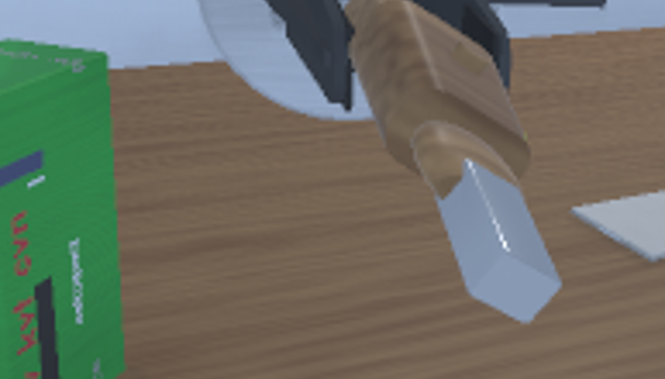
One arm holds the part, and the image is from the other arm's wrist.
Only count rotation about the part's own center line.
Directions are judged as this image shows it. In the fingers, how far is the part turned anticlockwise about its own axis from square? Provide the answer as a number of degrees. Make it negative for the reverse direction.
-32
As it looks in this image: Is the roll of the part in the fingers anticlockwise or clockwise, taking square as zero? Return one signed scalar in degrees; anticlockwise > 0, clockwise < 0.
-32
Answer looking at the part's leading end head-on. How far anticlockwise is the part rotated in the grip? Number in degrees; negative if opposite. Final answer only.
-32
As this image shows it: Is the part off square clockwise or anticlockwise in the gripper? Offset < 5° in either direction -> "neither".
clockwise
